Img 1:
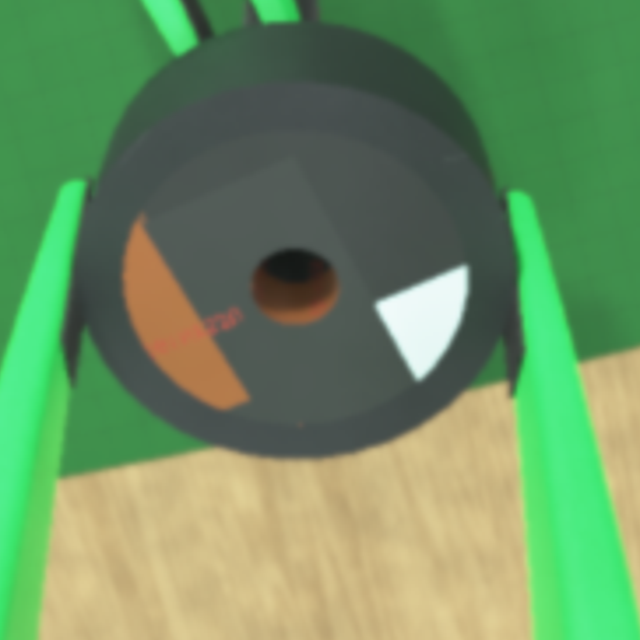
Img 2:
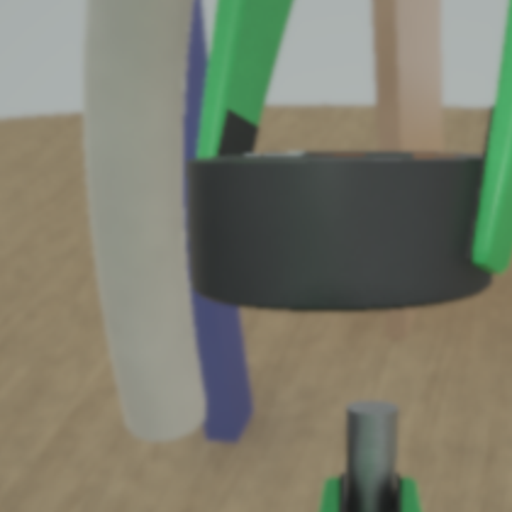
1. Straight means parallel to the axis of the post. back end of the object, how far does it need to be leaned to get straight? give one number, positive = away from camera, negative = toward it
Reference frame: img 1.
+3.2°
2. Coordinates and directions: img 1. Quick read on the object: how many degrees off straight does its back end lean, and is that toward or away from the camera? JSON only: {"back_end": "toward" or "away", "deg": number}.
{"back_end": "toward", "deg": 3.2}
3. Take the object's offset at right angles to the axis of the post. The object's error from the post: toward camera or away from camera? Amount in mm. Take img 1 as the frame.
Toward camera, 5 mm.
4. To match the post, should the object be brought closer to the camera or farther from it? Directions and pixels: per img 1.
Farther
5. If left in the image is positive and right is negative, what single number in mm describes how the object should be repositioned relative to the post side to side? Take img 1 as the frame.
+3 mm
